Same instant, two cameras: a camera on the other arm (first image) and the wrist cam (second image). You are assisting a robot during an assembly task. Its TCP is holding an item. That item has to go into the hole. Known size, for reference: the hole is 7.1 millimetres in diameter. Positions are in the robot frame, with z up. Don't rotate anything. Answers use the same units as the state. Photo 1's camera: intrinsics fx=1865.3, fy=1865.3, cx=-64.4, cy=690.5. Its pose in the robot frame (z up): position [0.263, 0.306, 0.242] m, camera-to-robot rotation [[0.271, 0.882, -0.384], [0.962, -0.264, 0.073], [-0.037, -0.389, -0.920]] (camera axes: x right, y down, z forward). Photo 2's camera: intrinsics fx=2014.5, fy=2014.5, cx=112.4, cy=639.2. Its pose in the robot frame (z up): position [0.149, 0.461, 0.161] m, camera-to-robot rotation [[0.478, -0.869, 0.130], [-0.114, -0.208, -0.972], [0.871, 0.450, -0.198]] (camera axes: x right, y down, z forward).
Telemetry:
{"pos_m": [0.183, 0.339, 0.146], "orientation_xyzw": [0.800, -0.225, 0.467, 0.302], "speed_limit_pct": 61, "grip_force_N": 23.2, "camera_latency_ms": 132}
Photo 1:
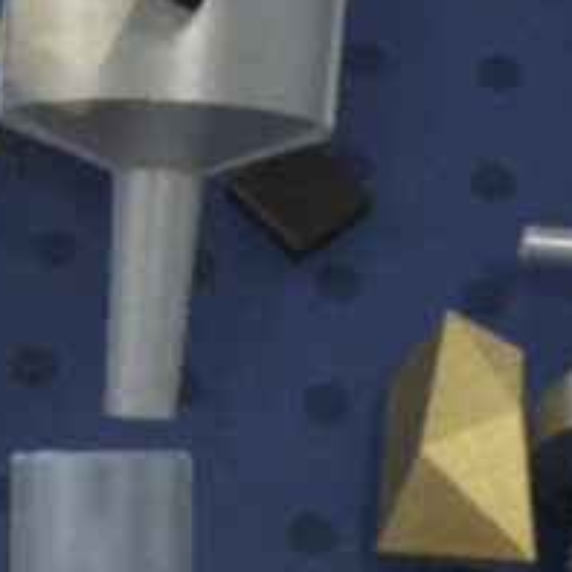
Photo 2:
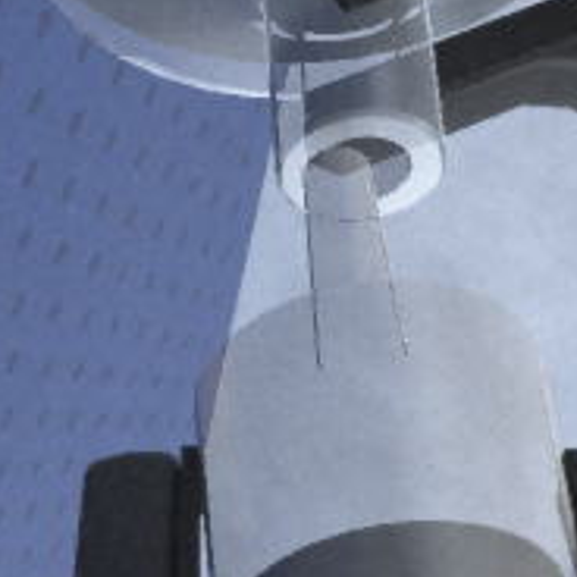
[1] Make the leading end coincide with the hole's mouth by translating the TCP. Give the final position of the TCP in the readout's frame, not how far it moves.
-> [0.185, 0.335, 0.147]

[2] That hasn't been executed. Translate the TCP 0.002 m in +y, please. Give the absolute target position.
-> [0.183, 0.341, 0.146]
